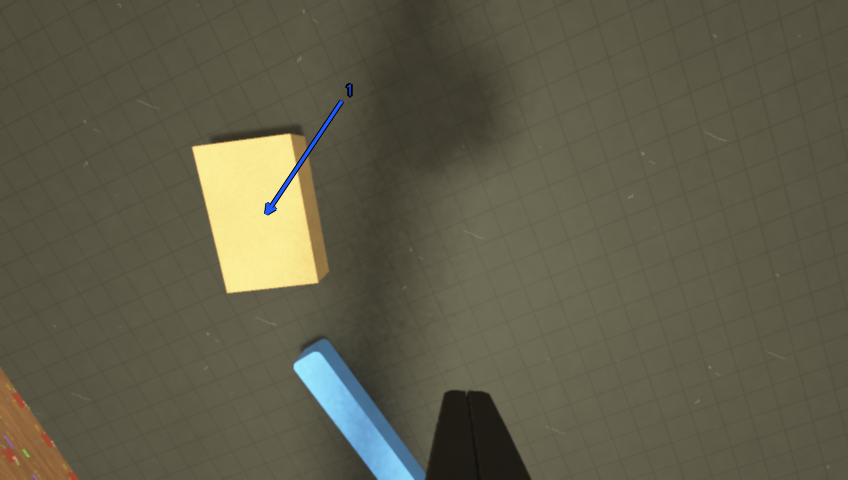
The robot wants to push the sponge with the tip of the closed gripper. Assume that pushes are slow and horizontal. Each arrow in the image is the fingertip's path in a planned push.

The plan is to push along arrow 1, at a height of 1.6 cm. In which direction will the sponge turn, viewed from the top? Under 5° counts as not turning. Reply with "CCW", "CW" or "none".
CCW
